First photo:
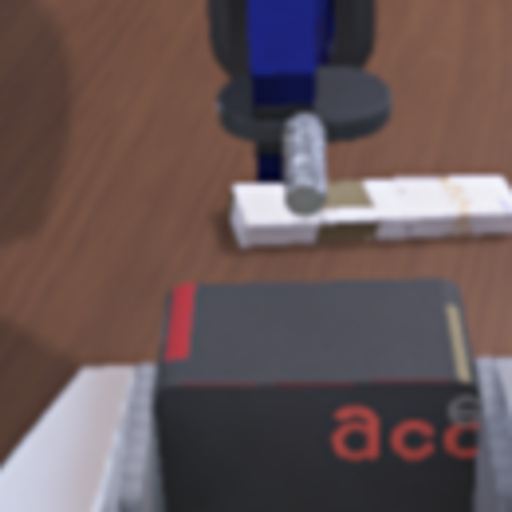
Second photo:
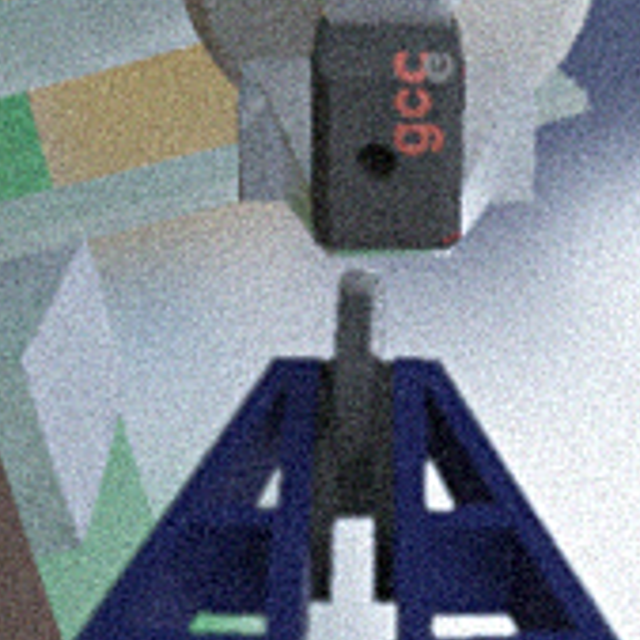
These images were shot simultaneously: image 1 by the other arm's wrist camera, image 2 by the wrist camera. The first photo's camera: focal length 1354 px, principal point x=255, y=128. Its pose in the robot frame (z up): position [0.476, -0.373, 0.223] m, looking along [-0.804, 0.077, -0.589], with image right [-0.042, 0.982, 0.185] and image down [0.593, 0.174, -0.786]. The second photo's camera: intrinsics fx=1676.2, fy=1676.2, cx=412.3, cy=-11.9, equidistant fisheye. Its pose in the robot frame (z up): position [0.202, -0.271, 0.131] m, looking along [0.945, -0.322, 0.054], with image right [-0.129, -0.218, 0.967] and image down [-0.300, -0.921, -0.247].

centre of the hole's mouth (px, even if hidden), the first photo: x=315, y=357
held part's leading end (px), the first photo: x=304, y=200
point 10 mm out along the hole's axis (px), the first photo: x=313, y=293
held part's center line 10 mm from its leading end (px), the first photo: x=304, y=156
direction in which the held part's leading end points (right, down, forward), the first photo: [-0.03, 0.49, -0.87]
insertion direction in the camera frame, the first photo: [-0.02, 0.50, -0.87]
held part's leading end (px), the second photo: x=360, y=286
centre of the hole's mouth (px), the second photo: x=375, y=162
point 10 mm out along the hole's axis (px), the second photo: x=375, y=199
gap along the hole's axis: 29.3 mm
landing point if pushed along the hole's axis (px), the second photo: x=363, y=167
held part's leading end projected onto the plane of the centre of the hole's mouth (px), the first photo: x=308, y=369
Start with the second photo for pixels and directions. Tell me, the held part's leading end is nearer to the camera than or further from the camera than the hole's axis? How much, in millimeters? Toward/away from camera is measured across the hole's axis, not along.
0.7 mm further
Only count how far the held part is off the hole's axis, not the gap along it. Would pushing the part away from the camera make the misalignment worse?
Yes
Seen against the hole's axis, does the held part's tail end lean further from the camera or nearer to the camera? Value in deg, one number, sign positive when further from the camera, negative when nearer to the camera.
0
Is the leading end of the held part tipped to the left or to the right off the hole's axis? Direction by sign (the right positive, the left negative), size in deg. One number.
1
